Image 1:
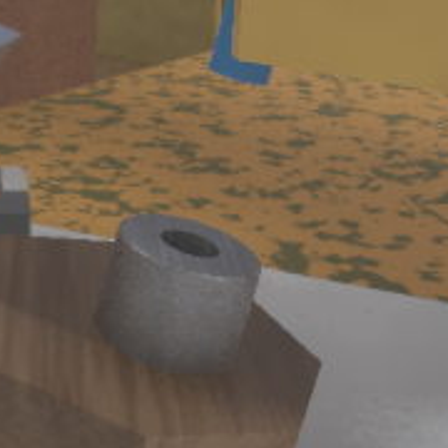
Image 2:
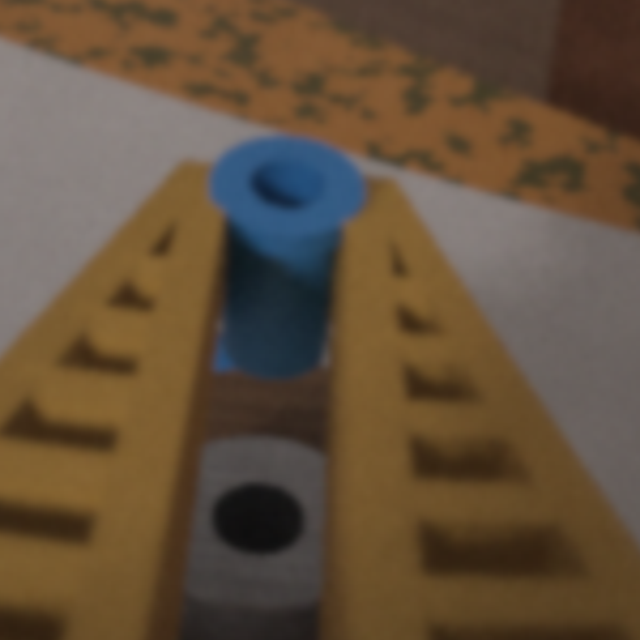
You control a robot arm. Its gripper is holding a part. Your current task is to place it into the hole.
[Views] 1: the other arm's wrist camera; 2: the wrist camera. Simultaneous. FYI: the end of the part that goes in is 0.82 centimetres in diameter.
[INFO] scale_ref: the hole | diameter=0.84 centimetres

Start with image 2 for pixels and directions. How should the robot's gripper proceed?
It's lined up and straight, so push it straight in.
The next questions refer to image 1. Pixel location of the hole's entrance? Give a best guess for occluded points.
(190, 243)
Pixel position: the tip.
(238, 75)
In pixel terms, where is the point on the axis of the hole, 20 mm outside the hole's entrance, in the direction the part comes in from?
(229, 106)
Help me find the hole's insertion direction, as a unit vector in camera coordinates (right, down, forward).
[-0.24, 0.95, 0.18]
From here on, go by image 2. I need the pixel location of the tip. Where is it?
(273, 341)
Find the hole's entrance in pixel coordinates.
(258, 518)
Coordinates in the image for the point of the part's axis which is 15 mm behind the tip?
(285, 202)
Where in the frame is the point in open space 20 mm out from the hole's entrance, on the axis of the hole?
(270, 378)
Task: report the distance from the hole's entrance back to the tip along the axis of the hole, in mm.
24.4 mm
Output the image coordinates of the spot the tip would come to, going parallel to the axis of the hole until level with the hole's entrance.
(258, 518)
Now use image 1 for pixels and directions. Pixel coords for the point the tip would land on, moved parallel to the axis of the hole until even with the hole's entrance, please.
(190, 243)
